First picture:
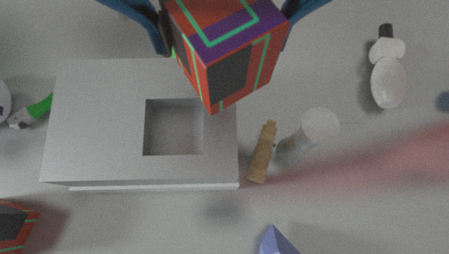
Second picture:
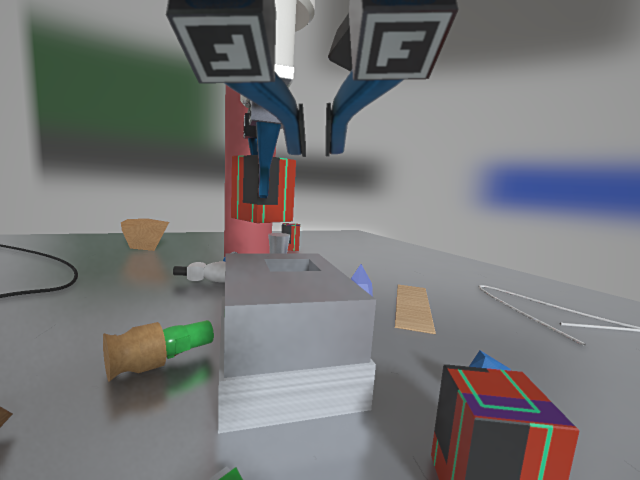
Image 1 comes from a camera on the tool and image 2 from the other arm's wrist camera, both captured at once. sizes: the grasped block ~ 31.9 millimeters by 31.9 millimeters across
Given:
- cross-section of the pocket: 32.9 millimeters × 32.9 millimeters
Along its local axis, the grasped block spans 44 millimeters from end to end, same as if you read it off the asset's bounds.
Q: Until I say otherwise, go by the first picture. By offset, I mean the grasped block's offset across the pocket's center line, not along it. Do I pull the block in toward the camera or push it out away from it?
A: Pull it in toward the camera, 11.0 mm.
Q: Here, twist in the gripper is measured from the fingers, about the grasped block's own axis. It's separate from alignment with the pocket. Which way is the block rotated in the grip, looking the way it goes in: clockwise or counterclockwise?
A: counterclockwise
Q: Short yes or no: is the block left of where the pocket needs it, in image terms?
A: No
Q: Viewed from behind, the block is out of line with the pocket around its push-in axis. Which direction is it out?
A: Counterclockwise
